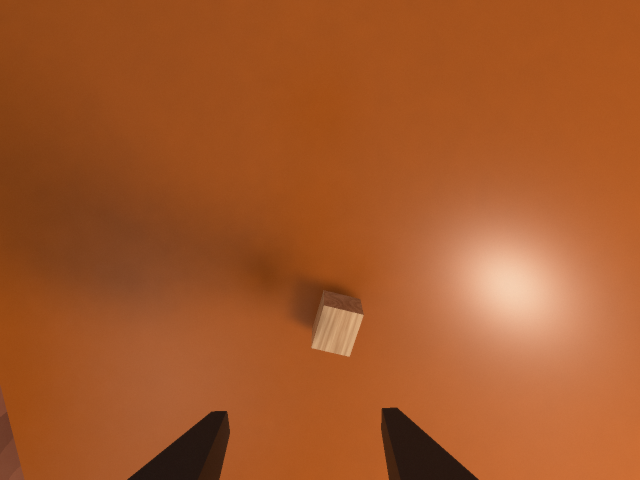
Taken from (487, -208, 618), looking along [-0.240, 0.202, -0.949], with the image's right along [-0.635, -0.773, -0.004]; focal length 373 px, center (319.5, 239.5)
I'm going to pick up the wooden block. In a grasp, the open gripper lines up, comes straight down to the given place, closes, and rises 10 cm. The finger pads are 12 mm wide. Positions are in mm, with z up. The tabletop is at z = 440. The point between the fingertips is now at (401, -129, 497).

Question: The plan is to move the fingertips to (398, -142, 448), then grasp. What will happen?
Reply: It's held firmly, and lifts cleanly.

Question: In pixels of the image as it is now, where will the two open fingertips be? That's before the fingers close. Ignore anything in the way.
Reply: (273, 339) and (391, 336)

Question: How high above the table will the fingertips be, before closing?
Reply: 8 mm

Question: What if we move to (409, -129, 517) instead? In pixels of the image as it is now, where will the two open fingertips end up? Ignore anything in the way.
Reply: (198, 451) and (375, 448)
